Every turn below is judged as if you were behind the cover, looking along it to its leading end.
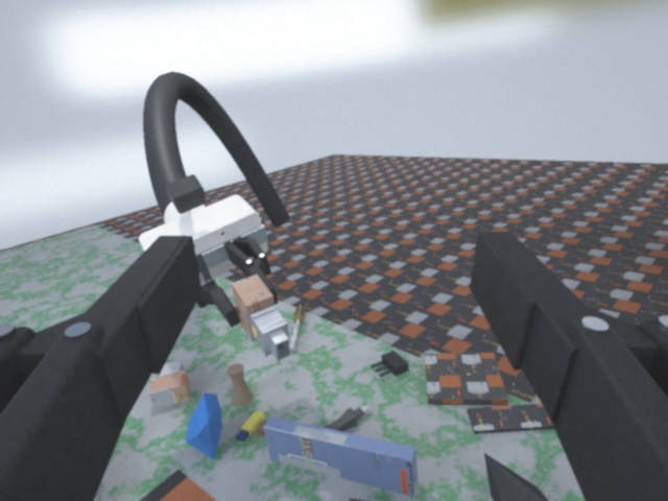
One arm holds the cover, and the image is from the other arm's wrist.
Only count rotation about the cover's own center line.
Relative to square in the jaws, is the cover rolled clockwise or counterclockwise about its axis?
counterclockwise
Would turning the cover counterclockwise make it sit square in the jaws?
no
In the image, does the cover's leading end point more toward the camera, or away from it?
toward
